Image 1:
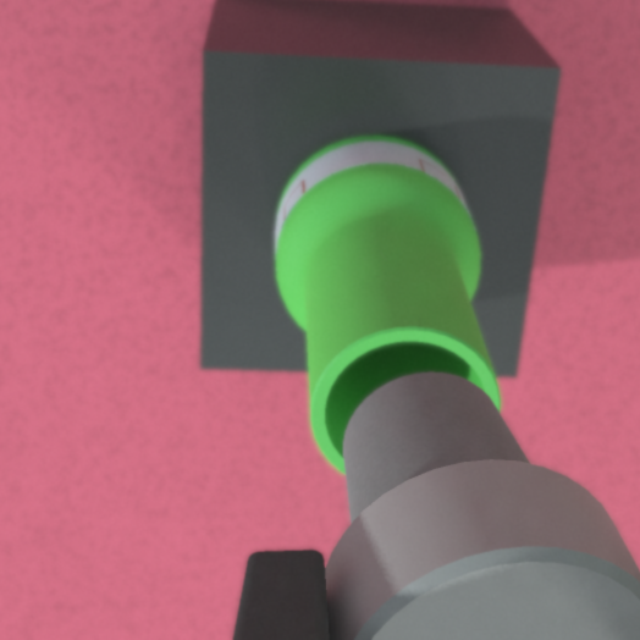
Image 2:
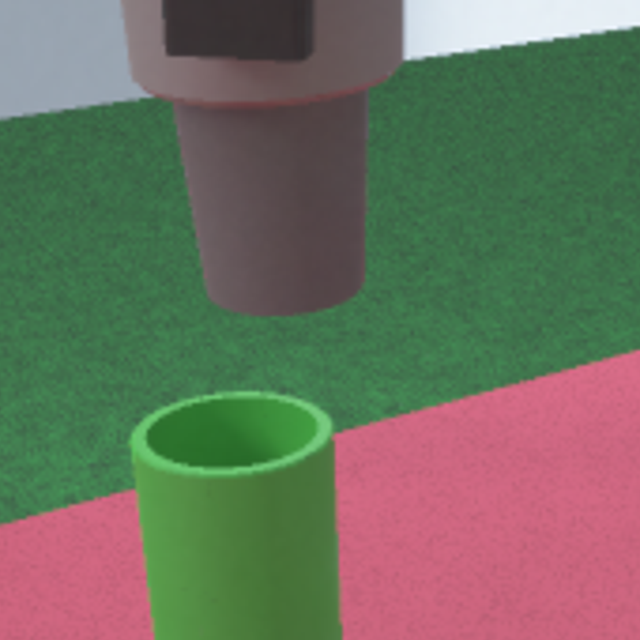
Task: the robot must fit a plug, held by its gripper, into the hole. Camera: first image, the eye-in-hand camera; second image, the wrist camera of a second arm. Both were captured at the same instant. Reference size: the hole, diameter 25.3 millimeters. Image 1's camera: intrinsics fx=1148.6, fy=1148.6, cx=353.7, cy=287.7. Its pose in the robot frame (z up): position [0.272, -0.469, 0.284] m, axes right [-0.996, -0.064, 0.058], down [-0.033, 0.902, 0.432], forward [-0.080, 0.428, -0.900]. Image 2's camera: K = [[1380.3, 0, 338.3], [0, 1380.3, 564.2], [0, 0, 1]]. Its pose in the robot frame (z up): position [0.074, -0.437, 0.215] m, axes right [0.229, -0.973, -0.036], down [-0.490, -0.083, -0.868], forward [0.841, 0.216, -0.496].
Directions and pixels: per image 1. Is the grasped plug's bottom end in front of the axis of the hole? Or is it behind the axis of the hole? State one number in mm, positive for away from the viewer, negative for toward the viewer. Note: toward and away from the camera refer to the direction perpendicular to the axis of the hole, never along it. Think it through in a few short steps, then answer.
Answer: Image 1: tip at (423, 442), hole at (406, 413)
Image 2: tip at (285, 284), hole at (232, 430)
Let g be the gap along the axis, d the offset away from image 1's camera, and s the offset to the right in image 1
s ≈ 1.6 mm
In image 1 it looks 4.2 mm out along the axis: 0.54 g + 0.84 d - 0.01 s = 4.2
In image 2 it looks 19.4 mm out along the axis: 0.91 g + 0.03 d - 0.4 s = 19.4
Solving: g = 22.3 mm, d = -9.3 mm
Answer: -9.3
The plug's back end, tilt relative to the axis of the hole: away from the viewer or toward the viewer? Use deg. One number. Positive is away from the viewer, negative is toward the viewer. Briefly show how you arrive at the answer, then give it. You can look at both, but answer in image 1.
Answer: If it were straight, the plug would be seen about 34° from end-on
It's seen about 35° from end-on
Its back end leans 35 - 34 = 1° away from the viewer, so its tip points toward the viewer
Answer: 1
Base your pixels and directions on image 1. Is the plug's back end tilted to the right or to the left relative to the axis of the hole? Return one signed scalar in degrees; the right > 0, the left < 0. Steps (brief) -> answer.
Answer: Tip at (423, 442)
30 mm back along its center line: (474, 592)
If it were straight, that would be at (453, 593)
The difference has a component of 20.0 px to the right
At about 9.07 px/mm, that's 20.0 / 9.07 = 2.2 mm
Its back end leans asin(2.2 / 30) = 4° that way, so its tip points to the left
Answer: 4
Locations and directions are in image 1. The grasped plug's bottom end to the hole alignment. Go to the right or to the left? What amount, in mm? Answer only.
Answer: left, 1.6 mm
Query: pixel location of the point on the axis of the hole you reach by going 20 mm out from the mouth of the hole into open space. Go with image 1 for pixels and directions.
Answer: (420, 489)
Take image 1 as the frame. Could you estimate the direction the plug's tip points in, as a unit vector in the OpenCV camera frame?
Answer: [-0.13, -0.43, 0.89]
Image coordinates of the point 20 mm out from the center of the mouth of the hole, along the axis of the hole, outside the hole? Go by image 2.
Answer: (221, 299)
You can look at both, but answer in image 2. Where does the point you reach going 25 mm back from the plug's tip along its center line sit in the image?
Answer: (270, 98)
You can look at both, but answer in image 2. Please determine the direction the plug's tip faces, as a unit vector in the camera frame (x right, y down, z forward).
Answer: [0.05, 0.83, 0.56]
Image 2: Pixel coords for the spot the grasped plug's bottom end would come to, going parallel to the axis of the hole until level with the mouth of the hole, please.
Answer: (294, 432)
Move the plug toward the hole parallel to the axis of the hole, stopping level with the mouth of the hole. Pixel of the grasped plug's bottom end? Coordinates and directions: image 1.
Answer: (406, 361)
